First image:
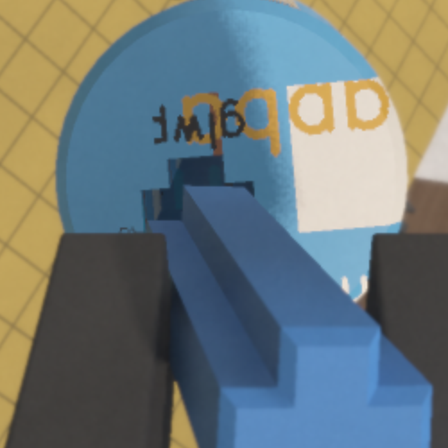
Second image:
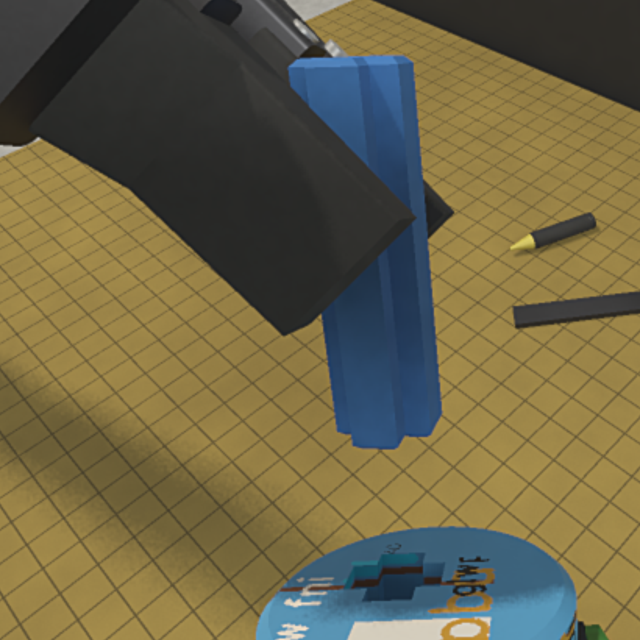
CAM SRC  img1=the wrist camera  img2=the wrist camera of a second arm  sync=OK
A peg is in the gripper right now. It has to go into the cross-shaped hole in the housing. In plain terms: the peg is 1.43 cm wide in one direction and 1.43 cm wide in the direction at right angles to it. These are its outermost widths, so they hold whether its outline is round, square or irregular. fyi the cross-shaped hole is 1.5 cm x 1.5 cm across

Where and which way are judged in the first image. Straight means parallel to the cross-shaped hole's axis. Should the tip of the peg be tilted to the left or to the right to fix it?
The tip should be tilted to the right.
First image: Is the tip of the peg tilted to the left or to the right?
The tip is tilted to the left.
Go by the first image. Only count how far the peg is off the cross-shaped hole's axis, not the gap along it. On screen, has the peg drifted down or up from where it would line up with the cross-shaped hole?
Up
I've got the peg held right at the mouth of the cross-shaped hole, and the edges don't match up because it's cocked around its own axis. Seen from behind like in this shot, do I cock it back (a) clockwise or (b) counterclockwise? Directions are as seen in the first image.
b
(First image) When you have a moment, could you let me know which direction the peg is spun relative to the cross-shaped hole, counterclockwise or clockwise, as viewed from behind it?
Clockwise
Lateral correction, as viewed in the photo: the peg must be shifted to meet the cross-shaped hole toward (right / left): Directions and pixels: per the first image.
Left
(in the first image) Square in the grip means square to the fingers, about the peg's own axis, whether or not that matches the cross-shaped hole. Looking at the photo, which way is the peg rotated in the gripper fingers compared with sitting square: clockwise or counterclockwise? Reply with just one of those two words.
clockwise
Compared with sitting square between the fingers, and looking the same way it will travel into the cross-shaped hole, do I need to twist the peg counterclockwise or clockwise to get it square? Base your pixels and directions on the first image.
counterclockwise
